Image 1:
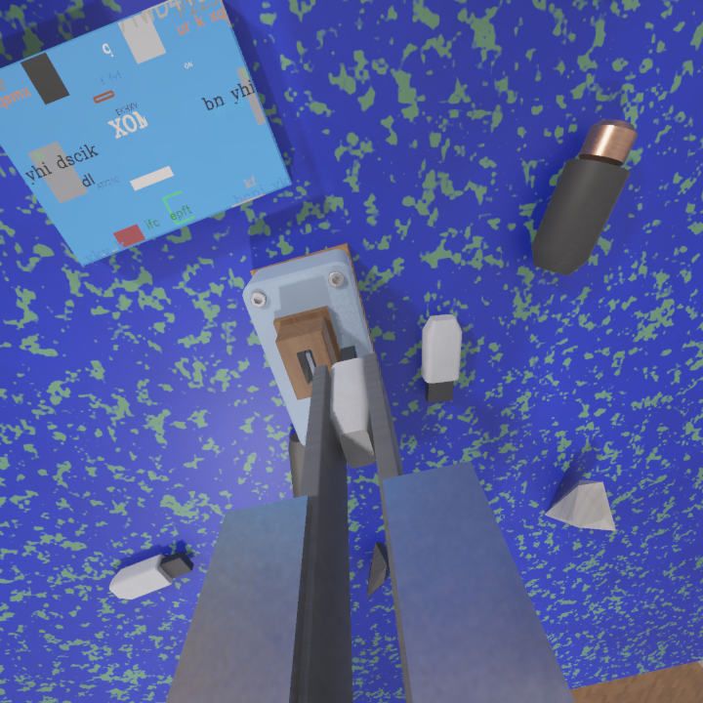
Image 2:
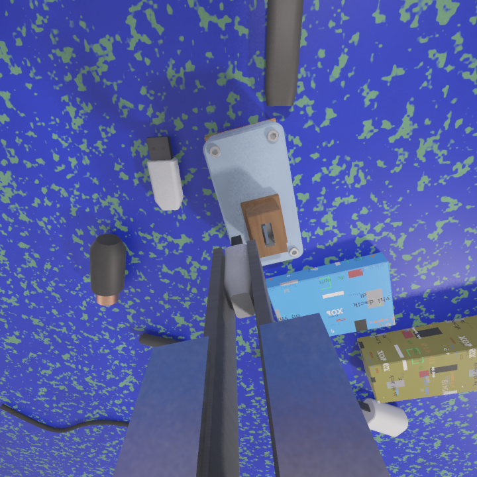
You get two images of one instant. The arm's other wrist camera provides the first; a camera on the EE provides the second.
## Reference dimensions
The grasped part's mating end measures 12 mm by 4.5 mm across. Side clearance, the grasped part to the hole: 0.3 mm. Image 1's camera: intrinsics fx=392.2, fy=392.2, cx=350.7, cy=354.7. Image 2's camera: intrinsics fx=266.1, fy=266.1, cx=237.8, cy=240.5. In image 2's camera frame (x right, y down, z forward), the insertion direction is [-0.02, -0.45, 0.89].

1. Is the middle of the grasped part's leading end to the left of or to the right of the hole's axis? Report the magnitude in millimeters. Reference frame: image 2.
14.5 mm left
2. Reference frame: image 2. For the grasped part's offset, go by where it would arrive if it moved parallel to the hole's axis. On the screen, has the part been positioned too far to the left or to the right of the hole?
It has been positioned too far to the left.
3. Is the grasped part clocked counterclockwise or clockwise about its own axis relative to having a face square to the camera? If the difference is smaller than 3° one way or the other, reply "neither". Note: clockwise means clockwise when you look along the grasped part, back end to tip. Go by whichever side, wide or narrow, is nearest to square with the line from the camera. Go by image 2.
Counterclockwise
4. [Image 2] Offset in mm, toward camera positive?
-1.2 mm
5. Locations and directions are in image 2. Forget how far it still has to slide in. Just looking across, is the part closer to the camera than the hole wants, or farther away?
farther away
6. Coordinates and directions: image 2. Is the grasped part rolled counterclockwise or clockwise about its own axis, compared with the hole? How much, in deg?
0°
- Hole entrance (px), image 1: (309, 367)
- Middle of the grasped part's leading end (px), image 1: (352, 363)
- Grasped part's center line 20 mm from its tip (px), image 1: (354, 397)
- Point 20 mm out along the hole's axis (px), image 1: (304, 401)
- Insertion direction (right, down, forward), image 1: [-0.03, -0.45, 0.89]
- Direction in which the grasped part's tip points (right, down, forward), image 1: [-0.03, -0.45, 0.89]
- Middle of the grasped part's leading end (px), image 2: (239, 247)
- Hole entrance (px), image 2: (268, 235)
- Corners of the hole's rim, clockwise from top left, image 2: (260, 224), (270, 222), (275, 245), (265, 247)
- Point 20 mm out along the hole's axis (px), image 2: (274, 256)
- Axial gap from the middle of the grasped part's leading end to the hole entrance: 4.6 mm
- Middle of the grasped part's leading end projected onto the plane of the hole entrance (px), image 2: (238, 242)
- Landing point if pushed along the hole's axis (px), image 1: (351, 356)
